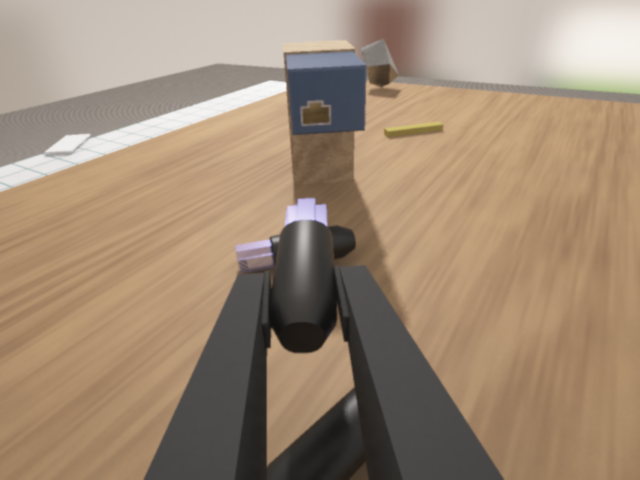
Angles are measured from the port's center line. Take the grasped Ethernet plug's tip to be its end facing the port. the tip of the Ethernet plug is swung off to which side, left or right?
right

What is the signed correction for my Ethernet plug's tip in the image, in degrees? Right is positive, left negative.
-4°

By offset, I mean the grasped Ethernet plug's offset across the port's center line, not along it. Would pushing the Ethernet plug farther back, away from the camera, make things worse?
Yes

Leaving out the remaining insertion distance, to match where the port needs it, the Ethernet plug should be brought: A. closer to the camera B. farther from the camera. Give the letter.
A

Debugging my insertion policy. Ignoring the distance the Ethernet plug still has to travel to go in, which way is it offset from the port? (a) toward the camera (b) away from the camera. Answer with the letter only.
b

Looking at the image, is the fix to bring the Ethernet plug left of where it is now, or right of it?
The fix is to bring it right.

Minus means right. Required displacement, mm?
-10 mm
